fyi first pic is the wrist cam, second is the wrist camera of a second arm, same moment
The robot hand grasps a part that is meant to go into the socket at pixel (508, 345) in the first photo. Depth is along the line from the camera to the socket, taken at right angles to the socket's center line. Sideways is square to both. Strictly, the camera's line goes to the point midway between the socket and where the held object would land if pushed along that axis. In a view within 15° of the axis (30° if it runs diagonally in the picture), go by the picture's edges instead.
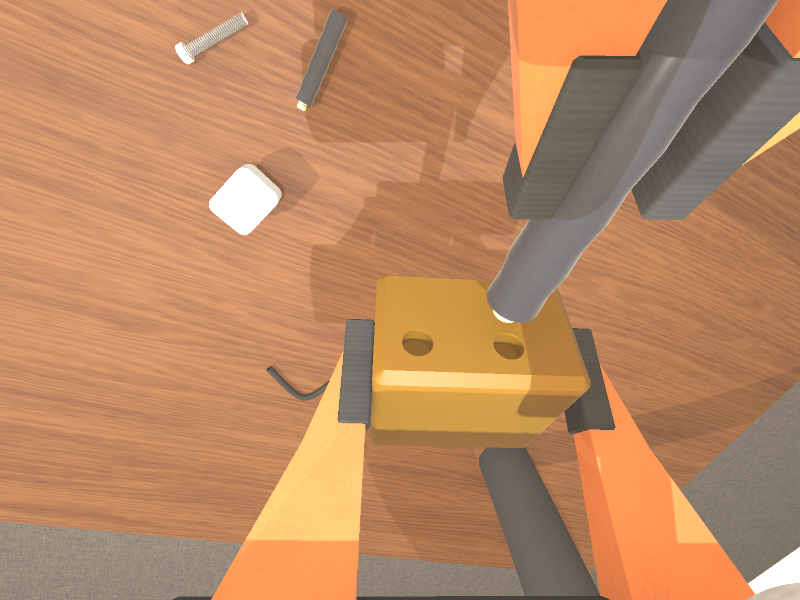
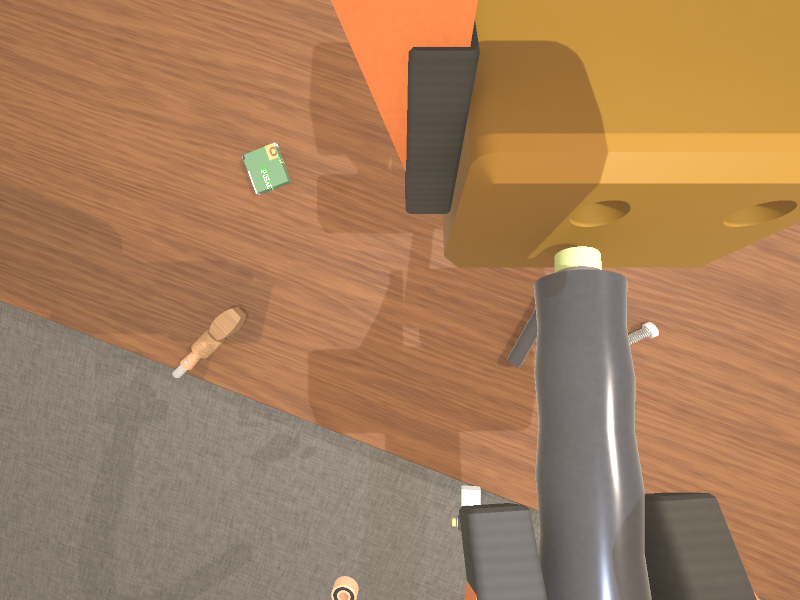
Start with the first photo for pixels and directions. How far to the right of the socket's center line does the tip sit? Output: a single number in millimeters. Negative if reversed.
-4.5
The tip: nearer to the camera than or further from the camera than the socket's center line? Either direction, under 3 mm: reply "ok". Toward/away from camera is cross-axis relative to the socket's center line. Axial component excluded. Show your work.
The first photo: tip at (505, 312), socket at (508, 345)
The second photo: tip at (576, 254), socket at (599, 214)
Let g be the gap along the axis, d the offset away from the first photo's camera, and s the offset to the right in the first photo
s ≈ -4.5 mm
In the first photo it looks 6.9 mm out along the axis: 0.6 g + 0.8 d + 0.03 s = 6.9
In the second photo it looks 5.4 mm out along the axis: 0.91 g + 0.19 d - 0.38 s = 5.4
Solving: g = 2.6 mm, d = 6.8 mm
So: Further
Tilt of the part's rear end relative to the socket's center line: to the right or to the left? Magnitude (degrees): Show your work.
Tip at (505, 312)
50 mm back along its center line: (635, 112)
If it were straight, that would be at (606, 108)
The difference has a component of 28.4 px to the right
At about 7.27 px/mm, that's 28.4 / 7.27 = 3.9 mm
Its rear end leans asin(3.9 / 50) = 4° that way, so its tip points to the left
So: Right, 4°
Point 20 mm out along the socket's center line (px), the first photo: (538, 293)
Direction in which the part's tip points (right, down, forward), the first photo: [-0.16, 0.61, 0.78]
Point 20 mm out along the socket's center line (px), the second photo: (622, 358)
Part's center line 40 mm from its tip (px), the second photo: (589, 540)
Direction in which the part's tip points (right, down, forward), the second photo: [0.09, -0.96, 0.27]
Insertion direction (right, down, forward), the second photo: [0.00, -0.96, 0.27]
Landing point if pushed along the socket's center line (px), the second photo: (574, 239)
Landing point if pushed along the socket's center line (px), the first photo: (502, 318)
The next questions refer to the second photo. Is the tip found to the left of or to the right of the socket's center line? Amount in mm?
Left, 3.7 mm
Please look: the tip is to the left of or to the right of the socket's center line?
Left
